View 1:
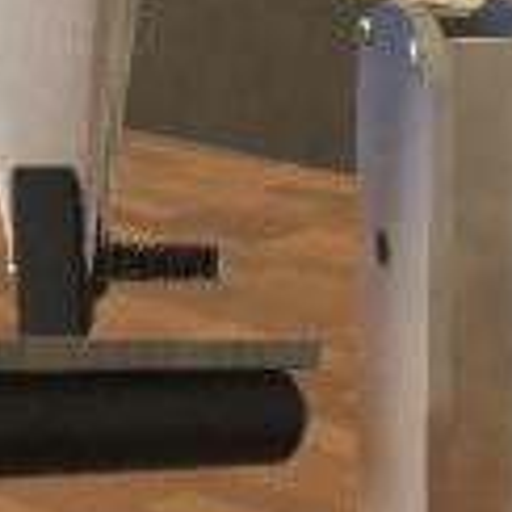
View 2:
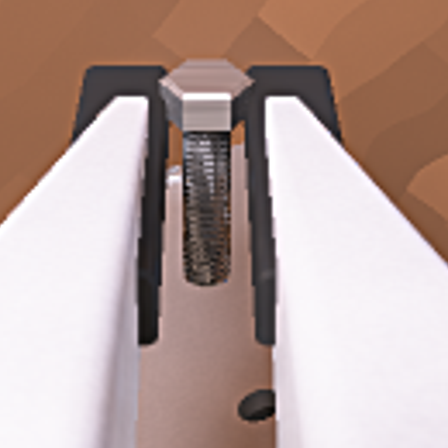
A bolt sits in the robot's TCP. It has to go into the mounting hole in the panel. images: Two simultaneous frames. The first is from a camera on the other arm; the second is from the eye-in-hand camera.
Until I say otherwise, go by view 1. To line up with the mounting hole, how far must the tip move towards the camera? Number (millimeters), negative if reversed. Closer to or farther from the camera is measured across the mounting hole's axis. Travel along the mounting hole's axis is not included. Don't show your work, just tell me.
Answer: 0.2
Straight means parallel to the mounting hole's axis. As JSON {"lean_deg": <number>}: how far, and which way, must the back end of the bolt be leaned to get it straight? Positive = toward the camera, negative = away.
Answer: {"lean_deg": 17}
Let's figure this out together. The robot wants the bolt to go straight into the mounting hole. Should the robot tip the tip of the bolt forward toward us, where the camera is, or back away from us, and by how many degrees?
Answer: Back away from us, 17 degrees.
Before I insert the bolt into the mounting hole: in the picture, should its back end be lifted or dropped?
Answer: Dropped
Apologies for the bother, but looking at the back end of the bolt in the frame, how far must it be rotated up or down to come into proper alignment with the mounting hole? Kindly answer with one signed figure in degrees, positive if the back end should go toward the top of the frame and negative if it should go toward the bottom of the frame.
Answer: -5°
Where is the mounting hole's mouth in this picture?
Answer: [382, 248]
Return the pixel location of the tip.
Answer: [221, 262]
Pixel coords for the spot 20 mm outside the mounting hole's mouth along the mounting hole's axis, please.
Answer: [247, 259]
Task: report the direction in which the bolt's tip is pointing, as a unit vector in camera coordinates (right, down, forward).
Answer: [0.99, 0.00, 0.11]
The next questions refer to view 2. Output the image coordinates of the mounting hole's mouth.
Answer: [259, 405]
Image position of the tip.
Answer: [206, 274]
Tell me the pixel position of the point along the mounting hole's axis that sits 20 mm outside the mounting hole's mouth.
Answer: [214, 297]
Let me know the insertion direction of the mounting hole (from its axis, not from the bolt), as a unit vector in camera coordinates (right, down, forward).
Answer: [0.31, 0.88, 0.35]
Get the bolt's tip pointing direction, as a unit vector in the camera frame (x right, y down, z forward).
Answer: [0.00, 0.93, 0.38]
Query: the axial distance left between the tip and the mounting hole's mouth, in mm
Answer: 23.8
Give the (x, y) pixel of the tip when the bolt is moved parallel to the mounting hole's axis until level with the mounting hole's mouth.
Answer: [260, 404]
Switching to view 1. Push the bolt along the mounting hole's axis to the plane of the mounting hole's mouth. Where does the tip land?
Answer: [382, 249]
